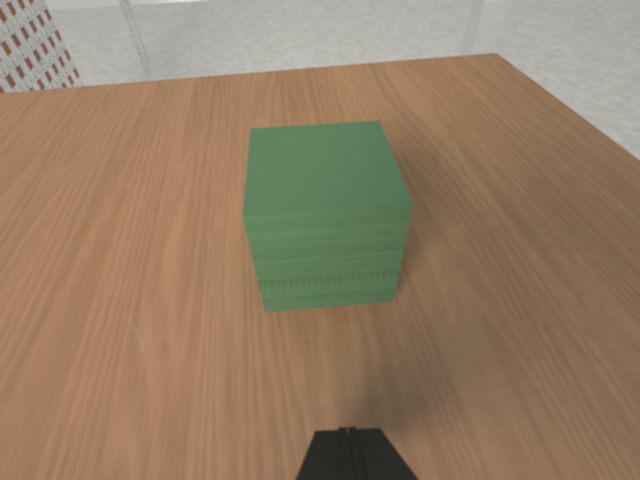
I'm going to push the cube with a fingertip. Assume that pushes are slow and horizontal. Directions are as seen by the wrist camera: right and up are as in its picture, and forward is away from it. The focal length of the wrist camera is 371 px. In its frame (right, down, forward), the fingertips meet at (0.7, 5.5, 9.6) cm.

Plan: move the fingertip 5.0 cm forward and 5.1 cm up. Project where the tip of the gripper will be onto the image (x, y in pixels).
(339, 249)

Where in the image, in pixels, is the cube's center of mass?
(322, 215)

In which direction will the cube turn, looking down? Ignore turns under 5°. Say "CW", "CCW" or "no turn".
CCW
